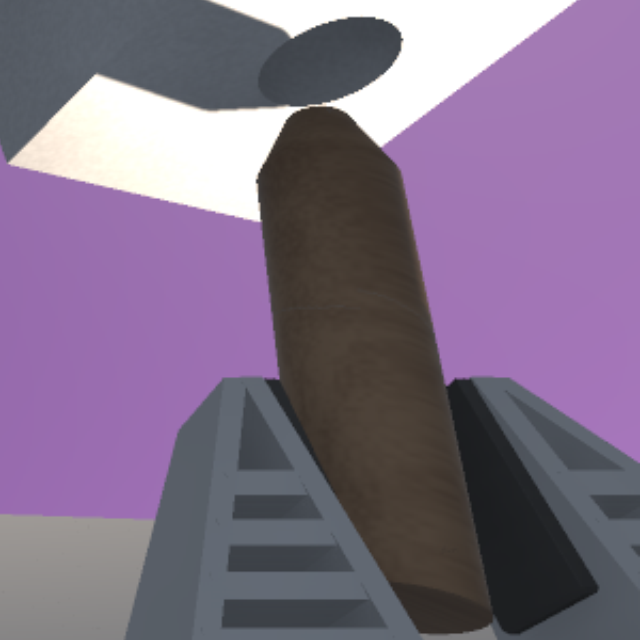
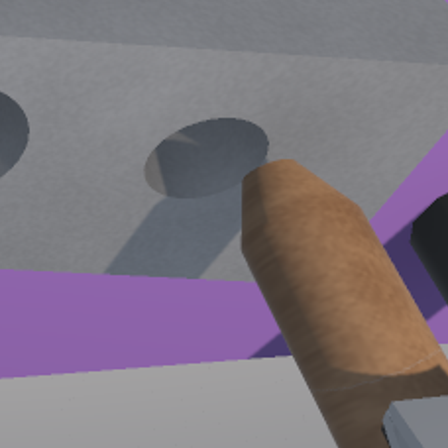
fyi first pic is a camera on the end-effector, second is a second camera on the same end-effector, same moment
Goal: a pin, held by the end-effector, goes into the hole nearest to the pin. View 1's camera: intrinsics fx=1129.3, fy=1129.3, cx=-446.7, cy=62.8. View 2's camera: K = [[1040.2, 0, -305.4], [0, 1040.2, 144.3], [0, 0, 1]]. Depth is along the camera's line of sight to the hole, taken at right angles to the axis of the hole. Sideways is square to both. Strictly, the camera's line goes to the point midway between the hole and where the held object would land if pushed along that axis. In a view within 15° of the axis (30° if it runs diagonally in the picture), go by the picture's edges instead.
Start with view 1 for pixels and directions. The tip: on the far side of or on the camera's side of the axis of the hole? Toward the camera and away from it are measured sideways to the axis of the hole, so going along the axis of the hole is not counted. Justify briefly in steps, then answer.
View 1: tip at (317, 122), hole at (329, 63)
View 2: tip at (268, 172), hole at (205, 159)
Let g be the gap along the axis, d the offset away from view 1's camera, and s the offset to the right in view 1
s ≈ -4.0 mm
In view 1 it looks 5.3 mm out along the axis: 0.82 g + 0.57 d + 0.01 s = 5.3
In view 2 it looks 5.6 mm across the axis (right is positive): 0.93 d - 0.38 s = 5.6
Solving: g = 3.5 mm, d = 4.4 mm
So: far side

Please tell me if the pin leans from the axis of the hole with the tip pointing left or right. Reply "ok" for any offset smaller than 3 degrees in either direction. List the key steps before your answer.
Tip at (317, 122)
30 mm back along its center line: (358, 373)
If it were straight, that would be at (469, 366)
The difference has a component of 100.8 px left
At about 12.25 px/mm, that's 100.8 / 12.25 = 8.2 mm
Its back end leans asin(8.2 / 30) = 16° that way, so its tip points right
So: right
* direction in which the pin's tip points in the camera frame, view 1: [0.26, -0.77, 0.58]
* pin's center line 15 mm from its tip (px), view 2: (331, 289)
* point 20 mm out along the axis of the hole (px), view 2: (269, 295)
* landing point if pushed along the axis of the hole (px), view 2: (258, 151)
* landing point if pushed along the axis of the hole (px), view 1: (303, 99)

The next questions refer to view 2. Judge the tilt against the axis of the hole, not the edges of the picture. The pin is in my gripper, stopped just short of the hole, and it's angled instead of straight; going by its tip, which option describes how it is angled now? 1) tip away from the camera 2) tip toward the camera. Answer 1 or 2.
2

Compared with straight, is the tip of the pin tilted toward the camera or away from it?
The tip is tilted 17° toward the camera.
